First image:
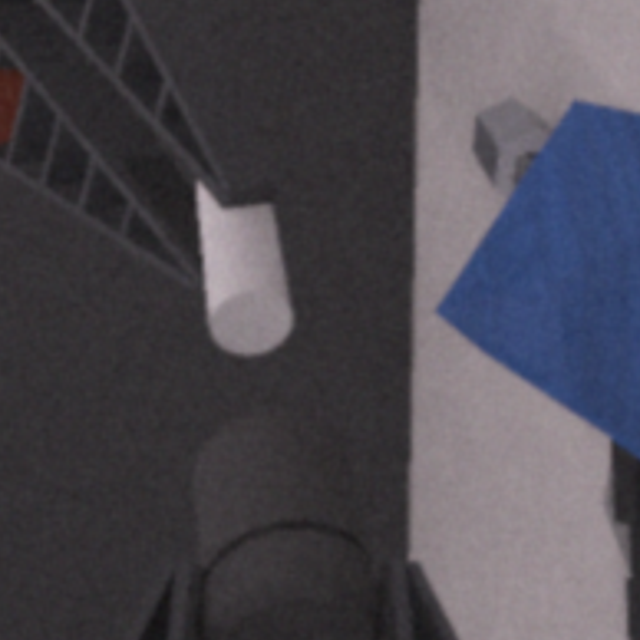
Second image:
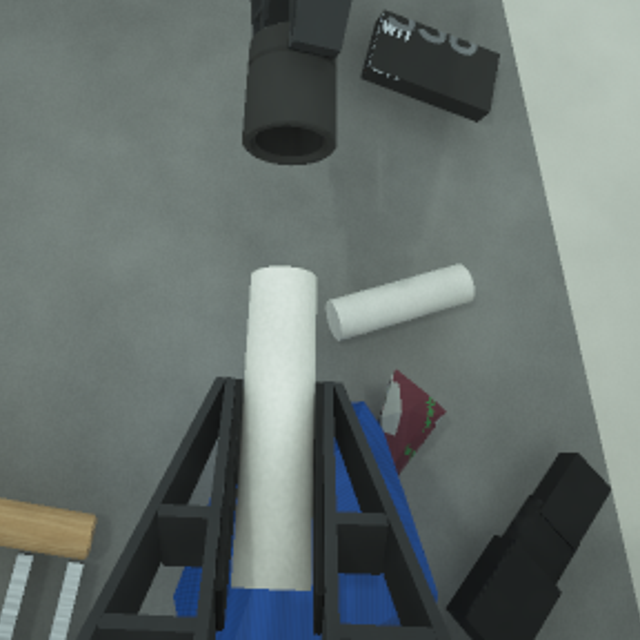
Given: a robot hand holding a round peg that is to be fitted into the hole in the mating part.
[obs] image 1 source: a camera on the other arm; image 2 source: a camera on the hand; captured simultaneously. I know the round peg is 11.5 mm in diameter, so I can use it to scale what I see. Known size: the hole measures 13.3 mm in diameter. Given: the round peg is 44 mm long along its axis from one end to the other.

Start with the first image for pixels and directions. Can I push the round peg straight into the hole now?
Yes. It's lined up and straight, so guide it straight in.
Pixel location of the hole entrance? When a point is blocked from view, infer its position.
[271, 465]
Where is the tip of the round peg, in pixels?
[251, 322]
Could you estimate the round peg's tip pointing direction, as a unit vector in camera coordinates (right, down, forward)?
[0.13, 0.47, -0.88]
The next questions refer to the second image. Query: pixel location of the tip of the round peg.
[283, 277]
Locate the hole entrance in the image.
[289, 145]
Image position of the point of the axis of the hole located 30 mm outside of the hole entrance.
[282, 302]
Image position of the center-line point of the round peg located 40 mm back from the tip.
[272, 552]
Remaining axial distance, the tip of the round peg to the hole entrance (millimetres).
25.7 mm
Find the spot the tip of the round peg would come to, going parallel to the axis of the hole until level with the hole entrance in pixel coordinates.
[289, 145]
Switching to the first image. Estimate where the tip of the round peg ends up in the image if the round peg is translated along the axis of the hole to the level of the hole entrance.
[271, 465]
